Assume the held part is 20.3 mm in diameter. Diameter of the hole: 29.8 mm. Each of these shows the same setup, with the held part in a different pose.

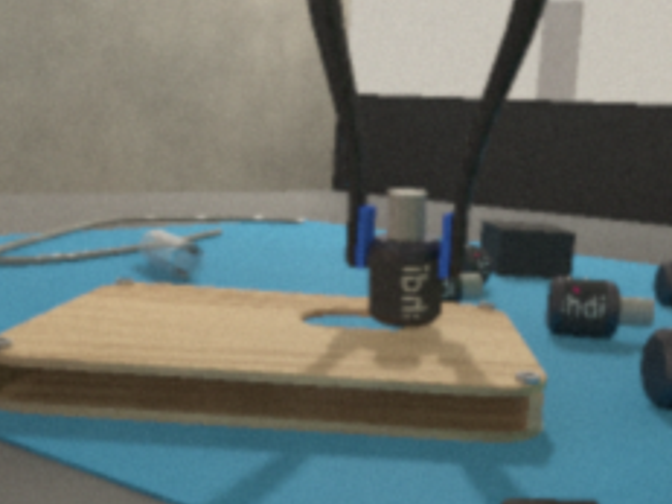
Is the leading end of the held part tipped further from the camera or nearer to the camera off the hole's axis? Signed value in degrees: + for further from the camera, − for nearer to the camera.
+5
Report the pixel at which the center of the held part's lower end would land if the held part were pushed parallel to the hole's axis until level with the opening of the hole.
[404, 324]

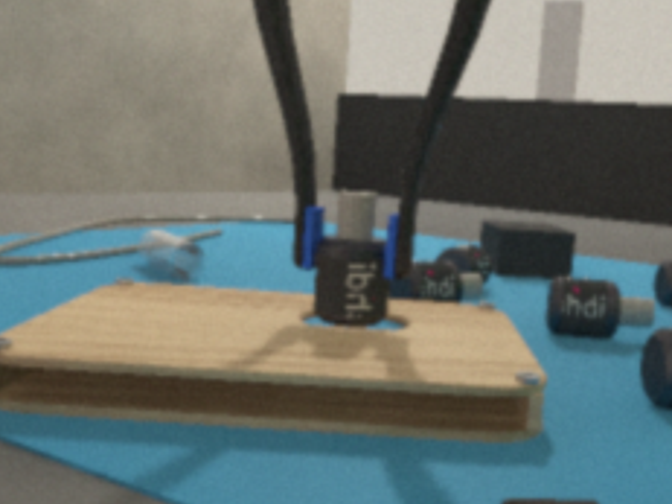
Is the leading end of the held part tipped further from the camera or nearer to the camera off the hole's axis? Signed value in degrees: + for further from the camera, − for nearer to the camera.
0
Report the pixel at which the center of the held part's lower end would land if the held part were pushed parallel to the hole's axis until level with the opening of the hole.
[349, 321]

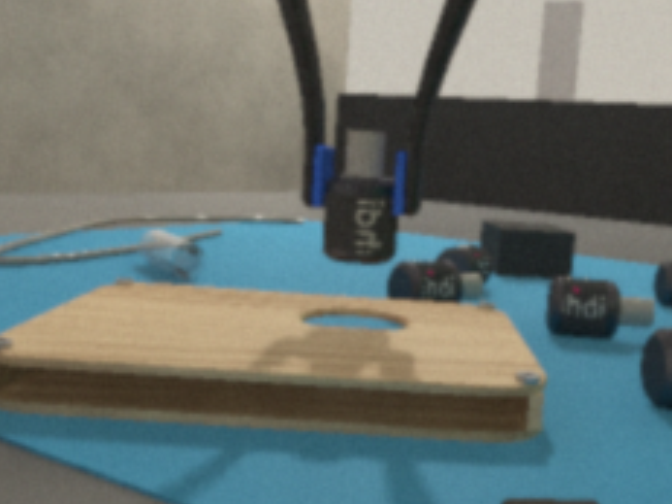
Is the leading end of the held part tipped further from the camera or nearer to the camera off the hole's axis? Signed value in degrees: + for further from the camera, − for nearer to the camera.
0
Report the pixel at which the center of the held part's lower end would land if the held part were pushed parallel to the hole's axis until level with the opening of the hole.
[355, 319]

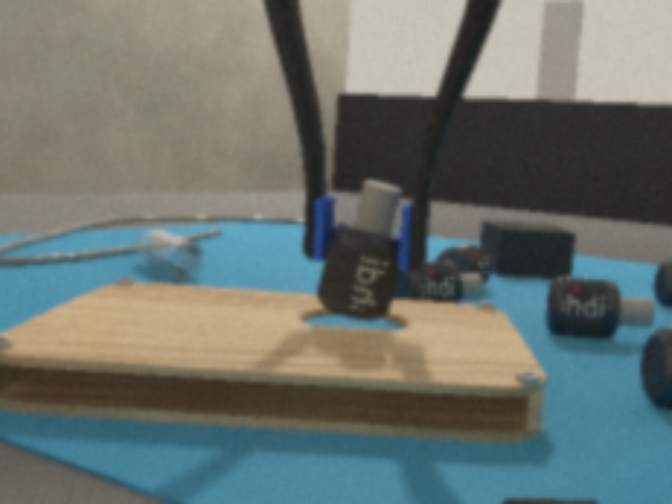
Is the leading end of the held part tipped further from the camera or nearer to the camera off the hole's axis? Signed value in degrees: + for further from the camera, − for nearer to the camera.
+4
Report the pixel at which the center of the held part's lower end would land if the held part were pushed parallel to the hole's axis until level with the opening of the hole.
[349, 323]

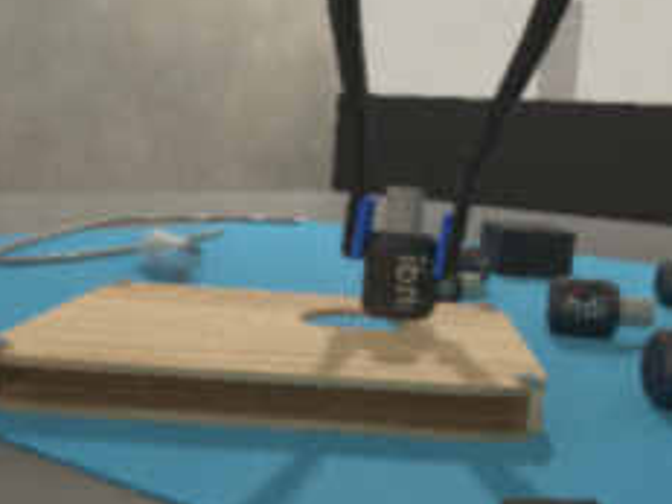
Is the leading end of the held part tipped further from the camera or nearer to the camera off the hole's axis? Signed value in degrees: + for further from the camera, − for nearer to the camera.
-3
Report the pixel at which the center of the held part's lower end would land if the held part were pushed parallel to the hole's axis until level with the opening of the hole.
[396, 324]
